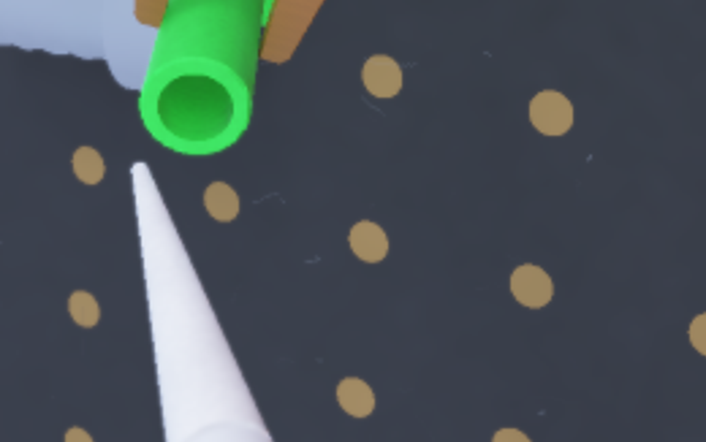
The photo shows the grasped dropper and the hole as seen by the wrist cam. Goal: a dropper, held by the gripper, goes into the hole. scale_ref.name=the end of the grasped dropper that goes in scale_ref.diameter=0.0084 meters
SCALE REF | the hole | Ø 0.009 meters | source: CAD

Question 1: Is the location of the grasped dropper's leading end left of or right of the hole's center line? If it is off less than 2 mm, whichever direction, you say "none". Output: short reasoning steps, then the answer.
Tip at x=139, y=169, hole at x=195, y=107
Gap along the axis ≈ 14.6 mm
Pushed straight in, it lands at x=155, y=105
Its miss has a component of 39.5 px left
Scale that way ≈ 8.56 px/mm
Offset = 39.5 / 8.56 = 4.6 mm
Answer: left
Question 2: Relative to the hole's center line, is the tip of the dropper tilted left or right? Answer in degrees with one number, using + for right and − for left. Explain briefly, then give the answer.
Tip at x=139, y=169
30 mm back along its center line: x=187, y=336
If it were straight, that would be at x=97, y=341
The difference has a component of 86.8 px right
At about 11.21 px/mm, that's 86.8 / 11.21 = 7.7 mm
Its tail end leans asin(7.7 / 30) = 15° that way, so its tip points left
Answer: -15
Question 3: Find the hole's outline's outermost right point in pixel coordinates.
x=232, y=115
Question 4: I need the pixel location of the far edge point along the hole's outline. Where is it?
x=188, y=140
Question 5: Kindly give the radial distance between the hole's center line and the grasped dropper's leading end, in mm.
4.7 mm
